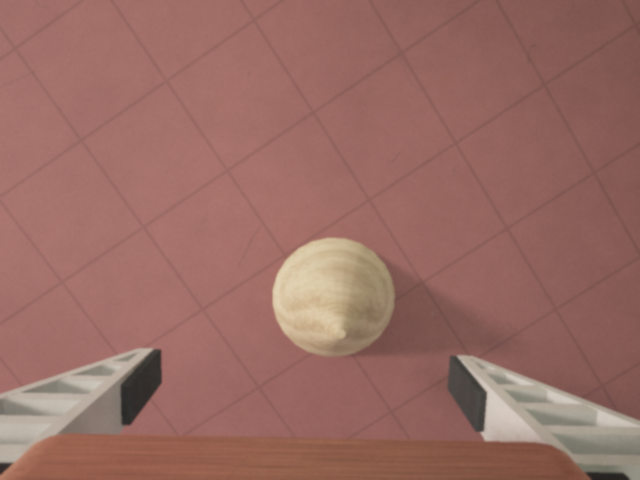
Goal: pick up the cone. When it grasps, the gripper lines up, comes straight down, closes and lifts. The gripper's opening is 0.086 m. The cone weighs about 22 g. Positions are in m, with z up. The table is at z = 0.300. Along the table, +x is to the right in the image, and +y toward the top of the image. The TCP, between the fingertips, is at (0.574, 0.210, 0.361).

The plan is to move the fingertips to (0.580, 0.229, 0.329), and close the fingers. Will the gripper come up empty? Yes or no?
Yes

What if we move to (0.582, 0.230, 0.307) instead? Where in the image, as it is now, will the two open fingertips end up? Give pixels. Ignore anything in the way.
(224, 264) and (430, 269)

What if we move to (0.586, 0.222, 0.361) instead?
(203, 325) and (491, 332)
